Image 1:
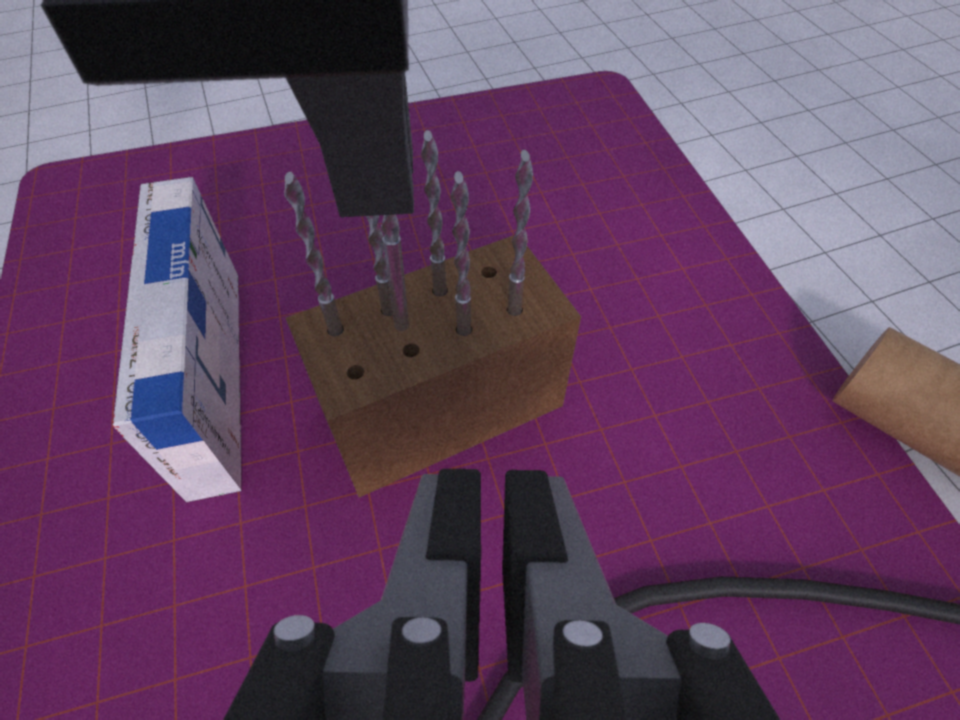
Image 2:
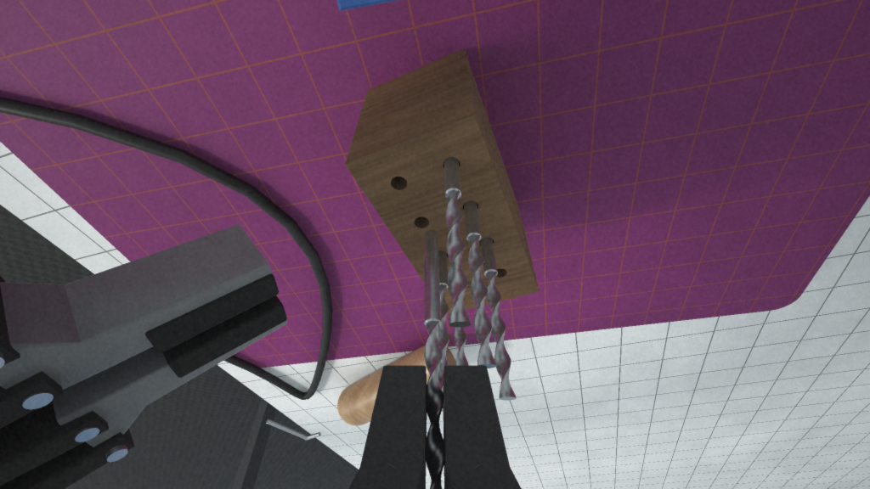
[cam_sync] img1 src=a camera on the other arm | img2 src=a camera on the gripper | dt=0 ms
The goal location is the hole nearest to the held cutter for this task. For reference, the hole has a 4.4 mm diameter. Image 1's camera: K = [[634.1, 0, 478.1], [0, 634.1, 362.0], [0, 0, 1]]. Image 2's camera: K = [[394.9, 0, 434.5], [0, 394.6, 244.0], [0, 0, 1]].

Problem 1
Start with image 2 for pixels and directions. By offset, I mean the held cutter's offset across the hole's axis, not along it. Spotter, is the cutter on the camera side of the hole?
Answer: Yes
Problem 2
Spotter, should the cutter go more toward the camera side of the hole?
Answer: No
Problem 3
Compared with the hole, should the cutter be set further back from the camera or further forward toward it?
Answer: Further back
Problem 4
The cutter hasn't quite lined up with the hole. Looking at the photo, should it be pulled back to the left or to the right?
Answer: It should be pulled back to the left.
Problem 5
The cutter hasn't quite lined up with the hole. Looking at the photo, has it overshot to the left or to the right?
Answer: It has overshot to the right.
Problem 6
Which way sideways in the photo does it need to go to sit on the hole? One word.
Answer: left
